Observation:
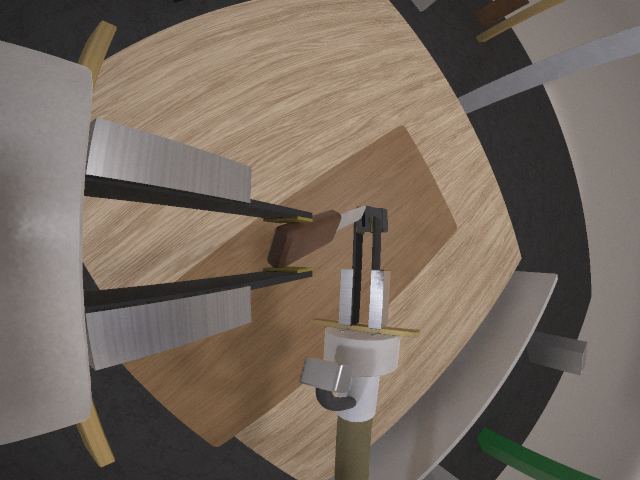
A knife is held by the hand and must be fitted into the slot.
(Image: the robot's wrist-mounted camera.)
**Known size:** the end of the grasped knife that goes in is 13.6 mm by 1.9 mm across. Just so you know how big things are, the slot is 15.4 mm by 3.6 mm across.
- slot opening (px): x=363, y=219
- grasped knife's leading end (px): x=363, y=211
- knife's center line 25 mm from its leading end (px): x=354, y=215
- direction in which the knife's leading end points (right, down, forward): [0.46, -0.23, 0.86]
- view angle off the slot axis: 20°
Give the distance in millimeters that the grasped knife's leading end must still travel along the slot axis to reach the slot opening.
Hard to tell from this far: roughly 0 to 26 mm. A closer look would help.
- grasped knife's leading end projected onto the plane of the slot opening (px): x=369, y=212
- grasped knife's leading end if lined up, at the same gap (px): x=356, y=218
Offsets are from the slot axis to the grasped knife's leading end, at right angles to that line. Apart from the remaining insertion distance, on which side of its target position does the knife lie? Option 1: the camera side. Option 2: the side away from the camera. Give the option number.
1
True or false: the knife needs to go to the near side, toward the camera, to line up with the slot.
False
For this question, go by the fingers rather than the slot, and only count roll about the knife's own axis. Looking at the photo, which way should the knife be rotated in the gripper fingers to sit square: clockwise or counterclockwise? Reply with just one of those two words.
counterclockwise
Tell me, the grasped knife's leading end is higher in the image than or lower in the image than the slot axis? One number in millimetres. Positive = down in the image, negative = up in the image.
-7.0
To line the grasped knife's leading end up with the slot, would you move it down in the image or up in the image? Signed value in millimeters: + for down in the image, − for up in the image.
7.0
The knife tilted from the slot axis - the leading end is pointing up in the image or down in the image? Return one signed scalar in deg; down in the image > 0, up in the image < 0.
-11
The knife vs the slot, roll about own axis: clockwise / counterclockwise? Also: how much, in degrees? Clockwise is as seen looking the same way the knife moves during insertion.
29° clockwise
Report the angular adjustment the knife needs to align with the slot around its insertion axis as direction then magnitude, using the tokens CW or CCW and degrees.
CCW 29
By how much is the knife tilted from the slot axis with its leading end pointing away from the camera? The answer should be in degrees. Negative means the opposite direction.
3
